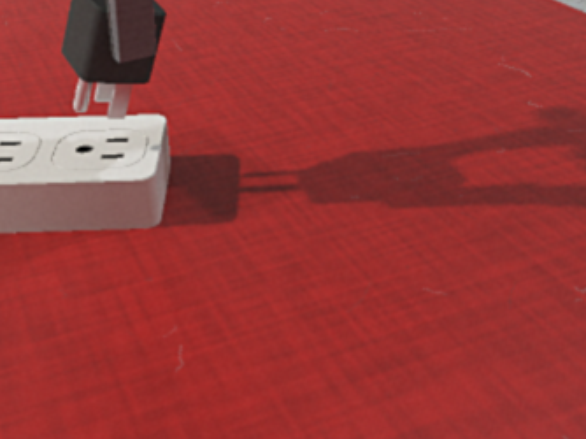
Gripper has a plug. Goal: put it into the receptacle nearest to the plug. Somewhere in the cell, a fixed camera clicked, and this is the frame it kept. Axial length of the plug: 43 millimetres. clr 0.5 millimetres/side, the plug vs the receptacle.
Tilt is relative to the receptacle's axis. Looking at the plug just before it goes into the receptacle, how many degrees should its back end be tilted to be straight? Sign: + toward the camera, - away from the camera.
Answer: -5°
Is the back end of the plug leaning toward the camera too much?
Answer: Yes
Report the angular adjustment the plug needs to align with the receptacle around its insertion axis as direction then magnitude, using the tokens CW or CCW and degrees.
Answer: CW 29
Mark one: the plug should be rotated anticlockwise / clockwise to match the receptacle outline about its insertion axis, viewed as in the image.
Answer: clockwise
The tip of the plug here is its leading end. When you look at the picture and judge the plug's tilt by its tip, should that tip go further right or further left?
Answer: The tip should go further right.
